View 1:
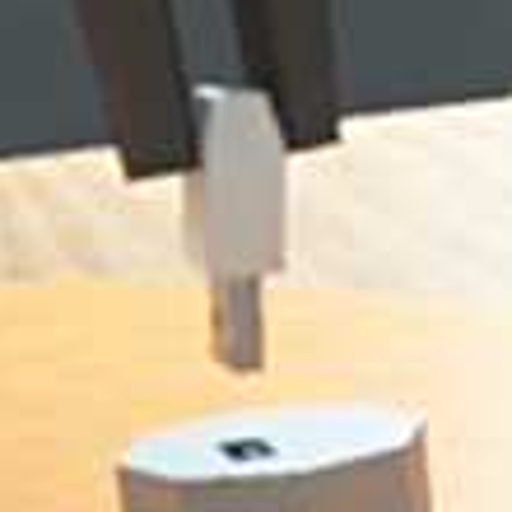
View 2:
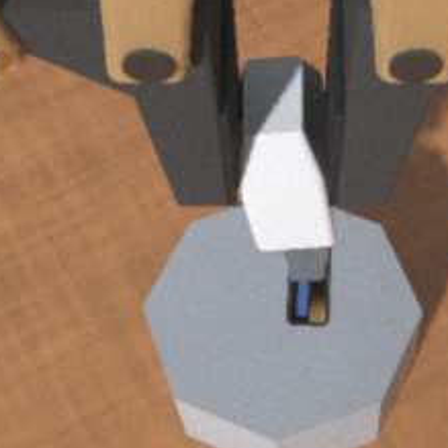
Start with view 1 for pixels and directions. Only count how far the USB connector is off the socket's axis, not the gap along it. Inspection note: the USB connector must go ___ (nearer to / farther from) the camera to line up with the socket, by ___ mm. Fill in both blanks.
Farther from, 0.7 mm
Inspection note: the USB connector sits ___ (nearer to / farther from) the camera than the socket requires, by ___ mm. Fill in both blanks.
Nearer to, 0.7 mm
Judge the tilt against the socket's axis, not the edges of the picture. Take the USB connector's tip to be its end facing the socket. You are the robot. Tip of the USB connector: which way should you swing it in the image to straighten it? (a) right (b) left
a
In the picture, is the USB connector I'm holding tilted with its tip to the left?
Yes
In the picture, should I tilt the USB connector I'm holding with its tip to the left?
No
